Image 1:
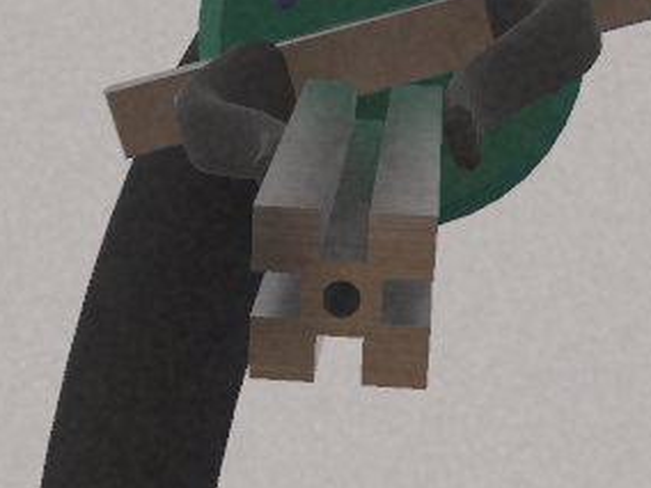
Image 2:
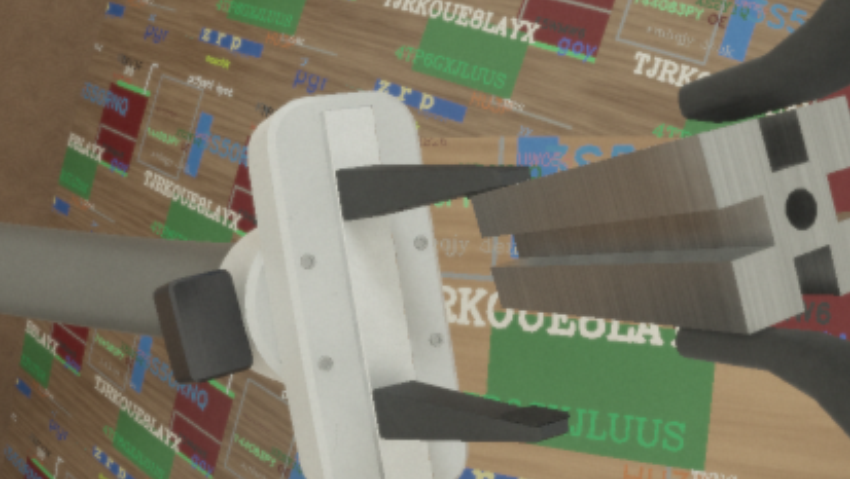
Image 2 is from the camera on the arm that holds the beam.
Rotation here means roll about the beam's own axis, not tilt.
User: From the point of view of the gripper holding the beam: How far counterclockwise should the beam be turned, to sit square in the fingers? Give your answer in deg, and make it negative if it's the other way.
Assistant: -18
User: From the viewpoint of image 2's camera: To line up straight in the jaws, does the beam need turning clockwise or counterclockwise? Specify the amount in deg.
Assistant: clockwise, 18 degrees
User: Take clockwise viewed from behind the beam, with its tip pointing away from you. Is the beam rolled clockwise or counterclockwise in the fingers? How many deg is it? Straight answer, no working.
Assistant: counterclockwise, 18 degrees
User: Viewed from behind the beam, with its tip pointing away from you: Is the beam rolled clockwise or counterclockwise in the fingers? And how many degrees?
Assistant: counterclockwise, 18 degrees
